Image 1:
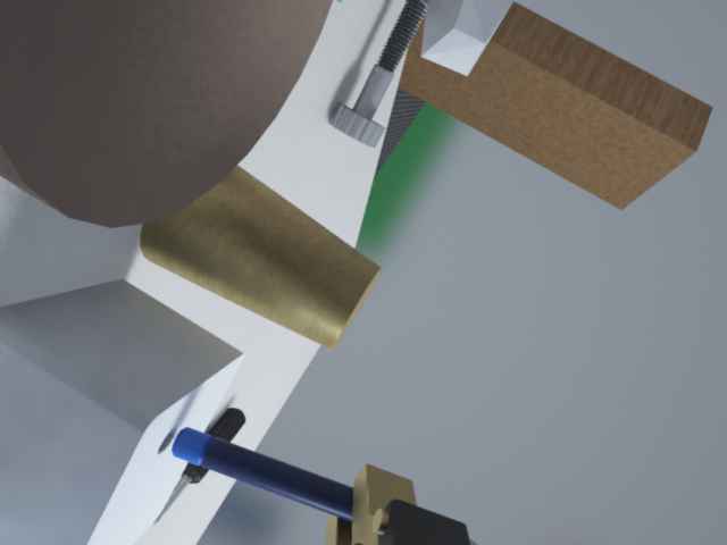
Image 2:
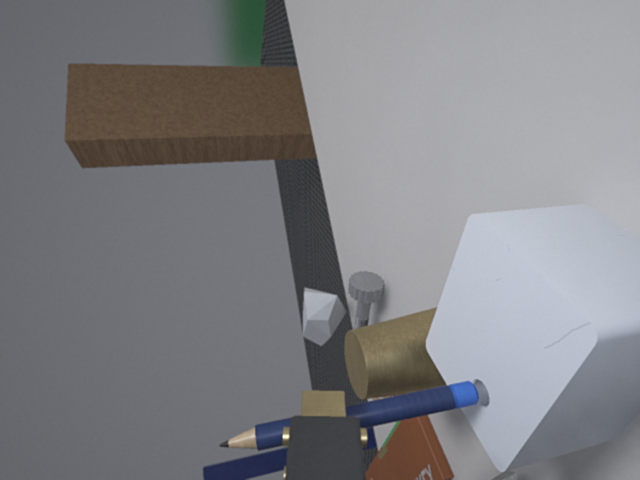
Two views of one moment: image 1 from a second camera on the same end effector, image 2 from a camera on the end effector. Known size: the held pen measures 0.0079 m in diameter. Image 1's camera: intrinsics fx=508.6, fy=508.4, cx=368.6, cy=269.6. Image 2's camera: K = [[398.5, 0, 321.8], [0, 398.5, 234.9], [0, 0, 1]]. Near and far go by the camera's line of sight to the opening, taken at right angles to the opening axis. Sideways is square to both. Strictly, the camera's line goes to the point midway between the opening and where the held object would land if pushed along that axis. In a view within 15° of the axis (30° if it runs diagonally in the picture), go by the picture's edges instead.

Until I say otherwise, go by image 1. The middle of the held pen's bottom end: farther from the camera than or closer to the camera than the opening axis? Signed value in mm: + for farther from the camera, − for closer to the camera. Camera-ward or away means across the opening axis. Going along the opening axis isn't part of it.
0.8

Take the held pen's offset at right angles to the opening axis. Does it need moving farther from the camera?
No.

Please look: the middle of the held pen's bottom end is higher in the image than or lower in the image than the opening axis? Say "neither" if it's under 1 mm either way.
neither

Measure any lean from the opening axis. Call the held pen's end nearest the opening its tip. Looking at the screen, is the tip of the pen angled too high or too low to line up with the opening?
Too low

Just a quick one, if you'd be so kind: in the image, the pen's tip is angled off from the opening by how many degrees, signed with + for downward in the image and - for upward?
+11°
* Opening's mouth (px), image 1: [170, 437]
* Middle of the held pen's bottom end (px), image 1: [177, 440]
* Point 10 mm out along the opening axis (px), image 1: [202, 458]
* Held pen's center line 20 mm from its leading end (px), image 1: [248, 466]
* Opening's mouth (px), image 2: [480, 393]
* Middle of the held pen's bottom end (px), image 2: [474, 391]
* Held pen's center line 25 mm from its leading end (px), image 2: [405, 406]
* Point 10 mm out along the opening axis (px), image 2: [455, 399]
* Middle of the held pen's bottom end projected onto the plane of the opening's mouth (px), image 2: [478, 390]
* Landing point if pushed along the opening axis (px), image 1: [171, 436]
